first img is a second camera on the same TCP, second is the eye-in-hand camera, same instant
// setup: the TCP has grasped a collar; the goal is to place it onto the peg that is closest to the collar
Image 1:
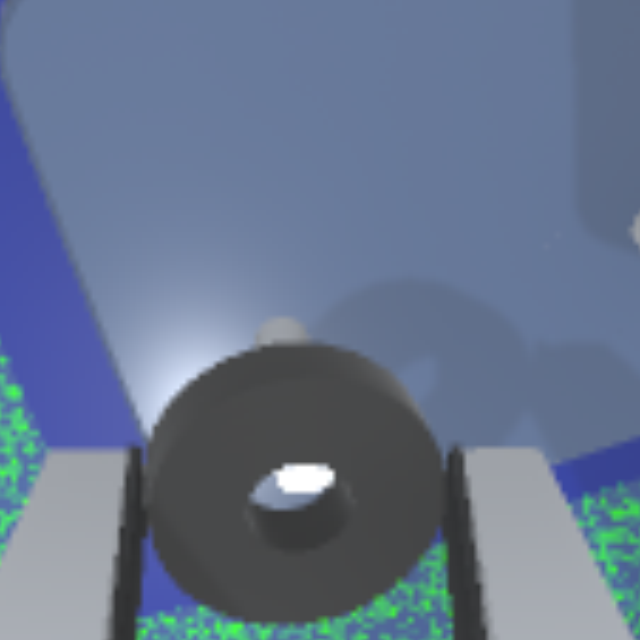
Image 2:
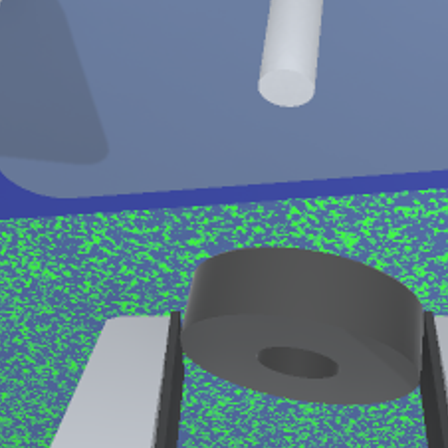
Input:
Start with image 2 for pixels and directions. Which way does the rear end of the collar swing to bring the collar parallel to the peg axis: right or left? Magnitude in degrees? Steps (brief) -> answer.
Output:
Leading end at (306, 297)
10 mm back along its center line: (293, 394)
If it were straight, that would be at (299, 389)
The difference has a component of 4.9 px left
At about 9.87 px/mm, that's 4.9 / 9.87 = 0.5 mm
Its rear end leans asin(0.5 / 10) = 3° that way, so its leading end points right
Answer: 3° right

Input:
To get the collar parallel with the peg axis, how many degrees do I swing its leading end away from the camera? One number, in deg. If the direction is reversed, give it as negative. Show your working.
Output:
If it were straight, the collar would be seen about 61° from end-on
It's seen about 69° from end-on
Its rear end leans 69 - 61 = 8° away from the camera, so its leading end points towards the camera
Answer: 8

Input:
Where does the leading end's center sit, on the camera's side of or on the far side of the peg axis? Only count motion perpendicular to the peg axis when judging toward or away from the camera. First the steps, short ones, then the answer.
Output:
Image 2: leading end at (306, 297), peg at (286, 88)
Image 1: leading end at (286, 467), peg at (306, 471)
Let g be the gap along the axis, d the offset away from image 2's camera, and s the offset to the right in image 2
s ≈ 4.6 mm
In image 2 it looks 21.8 mm out along the axis: 0.77 g + 0.64 d - 0.02 s = 21.8
In image 1 it looks -0.6 mm out along the axis: 0.65 g - 0.75 d - 0.16 s = -0.6
Solving: g = 16.6 mm, d = 14.2 mm
Answer: far side
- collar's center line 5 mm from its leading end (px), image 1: (296, 497)
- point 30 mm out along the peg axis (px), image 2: (254, 348)
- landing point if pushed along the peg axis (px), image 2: (317, 168)
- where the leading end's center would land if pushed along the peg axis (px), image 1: (268, 361)

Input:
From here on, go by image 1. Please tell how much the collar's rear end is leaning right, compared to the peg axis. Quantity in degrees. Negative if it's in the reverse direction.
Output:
4

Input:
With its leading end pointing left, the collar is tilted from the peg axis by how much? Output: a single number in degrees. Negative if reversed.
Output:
4
